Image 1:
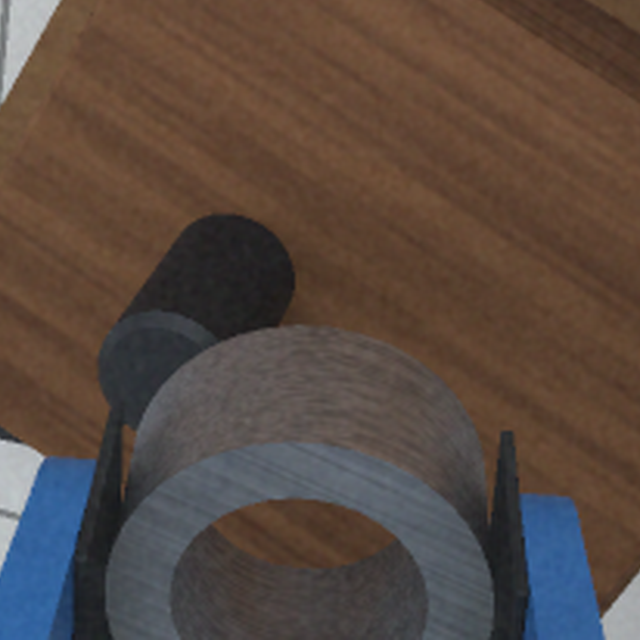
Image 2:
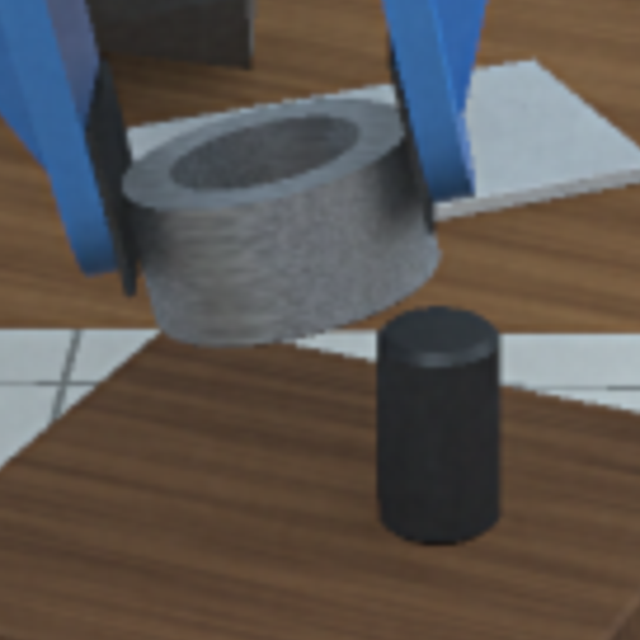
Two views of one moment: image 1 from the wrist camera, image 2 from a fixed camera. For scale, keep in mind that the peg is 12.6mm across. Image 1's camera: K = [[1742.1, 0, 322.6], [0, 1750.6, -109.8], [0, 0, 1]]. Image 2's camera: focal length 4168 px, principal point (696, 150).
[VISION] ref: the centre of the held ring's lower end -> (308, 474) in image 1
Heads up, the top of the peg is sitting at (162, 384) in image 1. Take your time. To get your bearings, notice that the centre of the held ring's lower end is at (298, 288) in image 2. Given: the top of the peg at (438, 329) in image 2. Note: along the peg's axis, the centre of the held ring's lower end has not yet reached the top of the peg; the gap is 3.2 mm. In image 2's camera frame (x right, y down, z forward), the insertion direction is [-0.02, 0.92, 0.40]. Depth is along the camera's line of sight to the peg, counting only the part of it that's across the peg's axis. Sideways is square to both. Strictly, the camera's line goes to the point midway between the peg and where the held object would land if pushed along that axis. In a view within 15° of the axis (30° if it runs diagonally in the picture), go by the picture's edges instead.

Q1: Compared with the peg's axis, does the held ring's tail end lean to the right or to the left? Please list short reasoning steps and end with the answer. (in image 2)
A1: Leading end at (298, 288)
10 mm back along its center line: (275, 196)
If it were straight, that would be at (296, 196)
The difference has a component of 20.6 px to the left
At about 10.14 px/mm, that's 20.6 / 10.14 = 2.0 mm
Its tail end leans asin(2.0 / 10) = 12° that way, so its leading end points to the right
Answer: left
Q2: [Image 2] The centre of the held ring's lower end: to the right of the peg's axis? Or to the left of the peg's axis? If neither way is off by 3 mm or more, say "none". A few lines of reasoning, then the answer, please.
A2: Leading end at (298, 288), peg at (438, 329)
Gap along the axis ≈ 3.2 mm
Pushed straight on, it lands at (299, 317)
Its miss has a component of 139.0 px to the left
Scale that way ≈ 10.03 px/mm
Offset = 139.0 / 10.03 = 13.9 mm
Answer: left
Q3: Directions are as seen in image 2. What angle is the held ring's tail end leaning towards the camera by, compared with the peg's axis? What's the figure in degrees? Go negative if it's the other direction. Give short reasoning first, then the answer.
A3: If it were straight, the held ring would be seen about 65° from end-on
It's seen about 70° from end-on
Its tail end leans 70 - 65 = 5° further from the camera, so its leading end points nearer to the camera
Answer: -5
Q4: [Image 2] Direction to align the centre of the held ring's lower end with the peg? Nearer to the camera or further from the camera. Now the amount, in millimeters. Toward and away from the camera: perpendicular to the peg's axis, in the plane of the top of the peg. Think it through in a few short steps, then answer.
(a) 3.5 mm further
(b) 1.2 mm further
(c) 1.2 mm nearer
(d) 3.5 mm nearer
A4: Image 2: leading end at (298, 288), peg at (438, 329)
Image 1: leading end at (308, 474), peg at (162, 384)
Let g be the gap along the axis, d the offset away from image 2's camera, and s the offset to the right in image 2
s ≈ -13.9 mm
In image 2 it looks 4.3 mm out along the axis: 0.9 g + 0.44 d + 0.01 s = 4.3
In image 1 it looks -0.4 mm out along the axis: 0.58 g + 0.74 d + 0.35 s = -0.4
Solving: g = 3.2 mm, d = 3.5 mm
Answer: d
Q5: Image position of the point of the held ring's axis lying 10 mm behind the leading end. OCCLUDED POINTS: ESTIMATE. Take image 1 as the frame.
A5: (301, 560)
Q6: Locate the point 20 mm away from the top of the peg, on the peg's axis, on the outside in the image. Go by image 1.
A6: (76, 522)
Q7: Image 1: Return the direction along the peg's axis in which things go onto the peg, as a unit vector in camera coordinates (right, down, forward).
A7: [0.24, -0.25, 0.94]
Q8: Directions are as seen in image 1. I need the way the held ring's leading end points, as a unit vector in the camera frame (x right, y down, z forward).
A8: [0.04, -0.35, 0.94]
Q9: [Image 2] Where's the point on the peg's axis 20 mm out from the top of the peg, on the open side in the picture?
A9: (436, 145)
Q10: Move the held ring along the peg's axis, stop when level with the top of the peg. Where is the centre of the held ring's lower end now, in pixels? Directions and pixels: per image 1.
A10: (317, 452)
